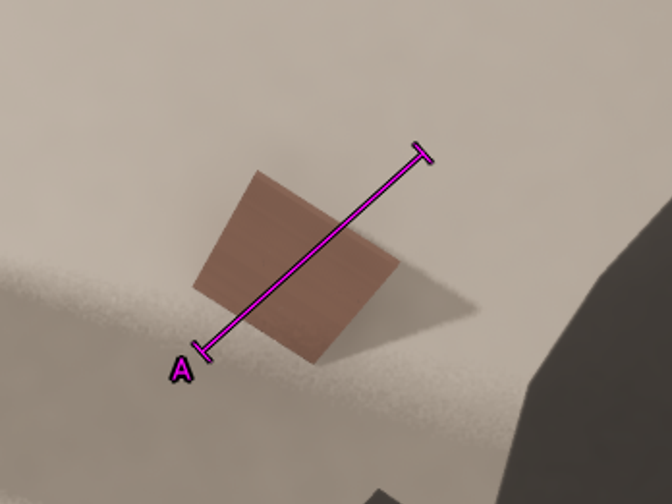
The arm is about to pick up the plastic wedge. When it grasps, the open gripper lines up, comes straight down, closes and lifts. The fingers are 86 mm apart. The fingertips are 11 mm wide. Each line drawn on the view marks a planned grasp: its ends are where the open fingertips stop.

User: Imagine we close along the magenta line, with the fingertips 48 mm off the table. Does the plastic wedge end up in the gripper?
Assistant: No
